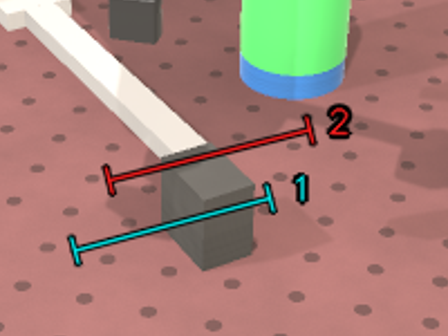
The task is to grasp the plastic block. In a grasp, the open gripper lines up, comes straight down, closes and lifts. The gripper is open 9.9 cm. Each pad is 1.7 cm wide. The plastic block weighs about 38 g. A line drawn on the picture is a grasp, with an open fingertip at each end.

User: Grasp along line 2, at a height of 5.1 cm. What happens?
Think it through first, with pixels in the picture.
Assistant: Open fingertips: (109, 180) and (309, 130)
Way in: clear.
Between the pads: nothing. They close 1.1 cm short of it.
Answer: The fingers miss it, and close on air.
